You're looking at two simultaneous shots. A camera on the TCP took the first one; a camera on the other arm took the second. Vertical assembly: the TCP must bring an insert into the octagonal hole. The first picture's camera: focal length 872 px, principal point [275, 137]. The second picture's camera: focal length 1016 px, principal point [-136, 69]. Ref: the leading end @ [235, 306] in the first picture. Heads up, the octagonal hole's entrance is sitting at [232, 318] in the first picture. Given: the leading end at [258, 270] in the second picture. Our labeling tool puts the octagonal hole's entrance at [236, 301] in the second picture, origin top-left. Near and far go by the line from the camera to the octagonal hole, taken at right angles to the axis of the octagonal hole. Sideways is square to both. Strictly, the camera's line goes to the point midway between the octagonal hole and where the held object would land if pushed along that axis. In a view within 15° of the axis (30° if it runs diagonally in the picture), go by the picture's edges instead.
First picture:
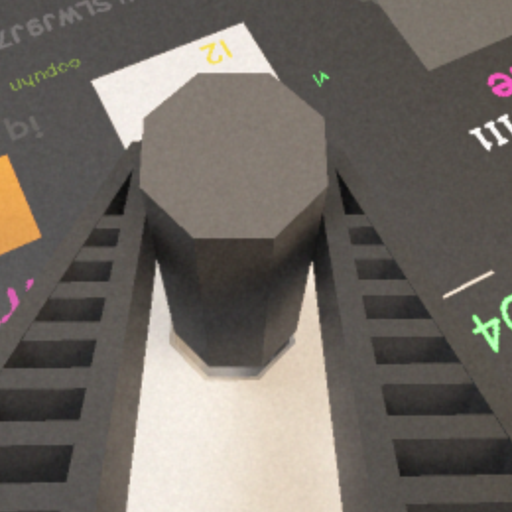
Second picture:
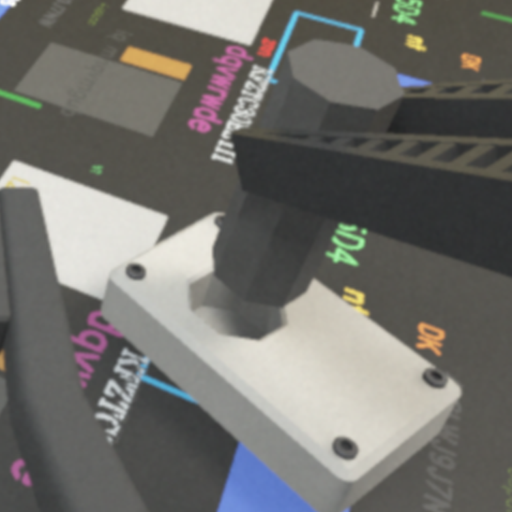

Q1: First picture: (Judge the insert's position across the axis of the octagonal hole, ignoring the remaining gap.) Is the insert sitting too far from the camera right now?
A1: No
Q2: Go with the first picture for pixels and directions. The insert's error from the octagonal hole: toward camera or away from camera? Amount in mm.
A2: Toward camera, 2.4 mm.
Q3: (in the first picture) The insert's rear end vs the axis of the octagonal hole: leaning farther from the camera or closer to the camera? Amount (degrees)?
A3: 3° closer
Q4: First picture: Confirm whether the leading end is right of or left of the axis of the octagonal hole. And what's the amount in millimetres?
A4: 0.6 mm right
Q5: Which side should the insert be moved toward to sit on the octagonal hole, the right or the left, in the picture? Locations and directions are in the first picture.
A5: left
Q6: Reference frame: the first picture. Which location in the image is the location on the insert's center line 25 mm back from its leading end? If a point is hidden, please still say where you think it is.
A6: [235, 258]
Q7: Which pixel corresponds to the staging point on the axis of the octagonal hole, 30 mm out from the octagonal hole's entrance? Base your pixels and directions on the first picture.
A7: [231, 256]
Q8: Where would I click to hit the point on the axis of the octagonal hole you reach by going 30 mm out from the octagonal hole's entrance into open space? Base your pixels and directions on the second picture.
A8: [265, 214]
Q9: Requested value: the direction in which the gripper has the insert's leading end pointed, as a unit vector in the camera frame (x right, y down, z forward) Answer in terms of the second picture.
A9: [-0.05, 0.79, 0.62]
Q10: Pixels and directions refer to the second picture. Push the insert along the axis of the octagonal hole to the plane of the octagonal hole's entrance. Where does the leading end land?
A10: [245, 306]
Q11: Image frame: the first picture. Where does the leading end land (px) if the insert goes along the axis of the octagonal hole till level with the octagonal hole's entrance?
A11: [235, 330]
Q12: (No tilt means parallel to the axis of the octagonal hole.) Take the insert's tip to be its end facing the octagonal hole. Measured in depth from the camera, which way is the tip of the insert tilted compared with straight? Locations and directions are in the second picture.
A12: Away from the camera
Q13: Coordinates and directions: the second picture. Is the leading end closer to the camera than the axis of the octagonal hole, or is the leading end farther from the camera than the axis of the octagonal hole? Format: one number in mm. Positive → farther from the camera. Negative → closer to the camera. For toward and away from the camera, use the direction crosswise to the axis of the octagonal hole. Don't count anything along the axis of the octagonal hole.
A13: -0.5
